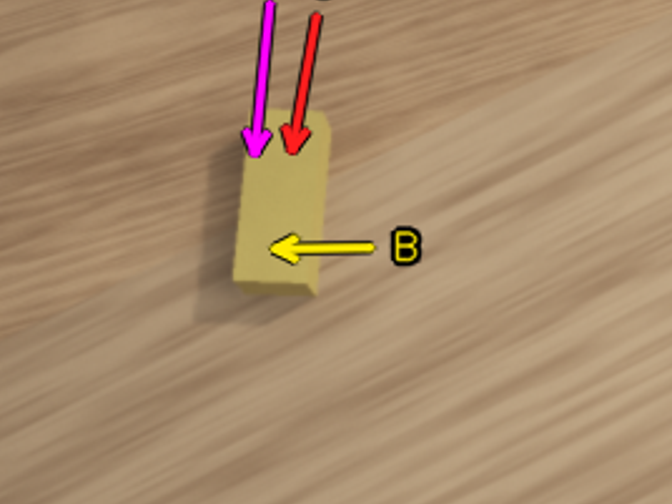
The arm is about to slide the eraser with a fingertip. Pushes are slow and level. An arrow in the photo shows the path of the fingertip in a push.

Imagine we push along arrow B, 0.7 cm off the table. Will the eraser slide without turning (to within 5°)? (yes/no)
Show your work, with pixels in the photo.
The push goes from [370, 247] to [274, 248].
In the photo, it goes mostly left.
The center of mass is at [283, 202].
The push's line passes below the center of mass.
Pushing left, below the center of mass, turns it clockwise.
Answer: no
